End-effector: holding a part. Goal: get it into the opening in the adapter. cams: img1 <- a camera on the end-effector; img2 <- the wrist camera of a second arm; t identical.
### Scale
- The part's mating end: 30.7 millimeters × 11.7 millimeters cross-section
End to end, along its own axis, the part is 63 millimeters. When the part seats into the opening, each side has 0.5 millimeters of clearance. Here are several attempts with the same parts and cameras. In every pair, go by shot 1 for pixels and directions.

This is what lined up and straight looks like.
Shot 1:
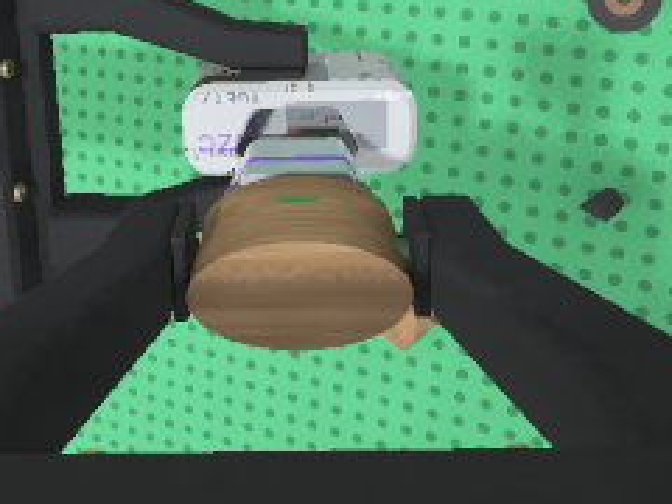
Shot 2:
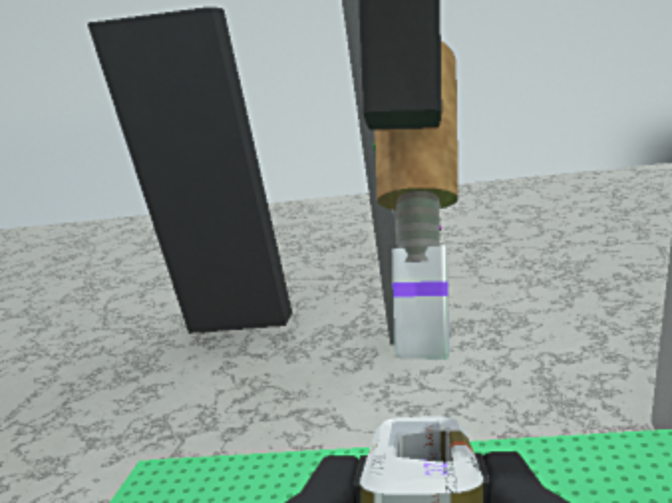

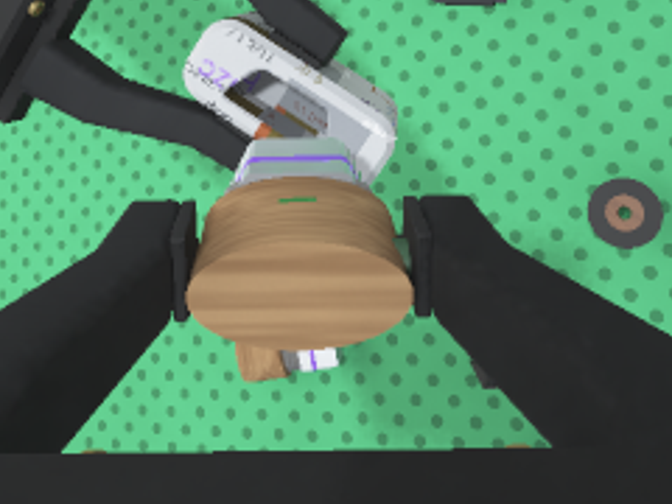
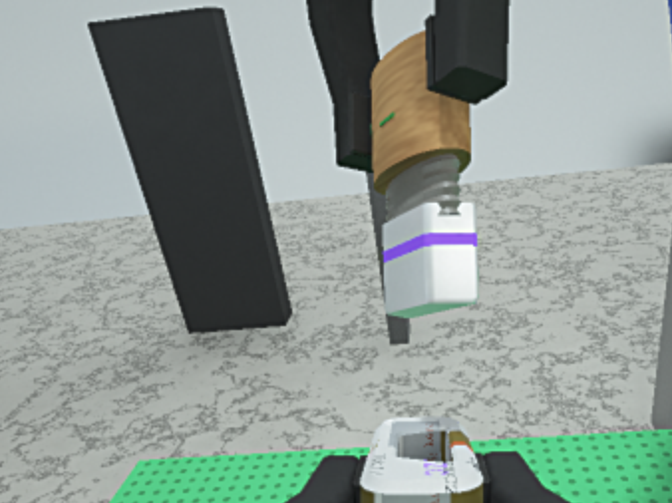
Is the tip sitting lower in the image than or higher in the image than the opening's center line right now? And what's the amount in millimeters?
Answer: lower, 6 mm
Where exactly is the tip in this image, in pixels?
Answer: [297, 161]
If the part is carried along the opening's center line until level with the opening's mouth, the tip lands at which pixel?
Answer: [313, 133]
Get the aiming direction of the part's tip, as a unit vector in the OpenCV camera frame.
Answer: [0.02, -0.22, 0.98]
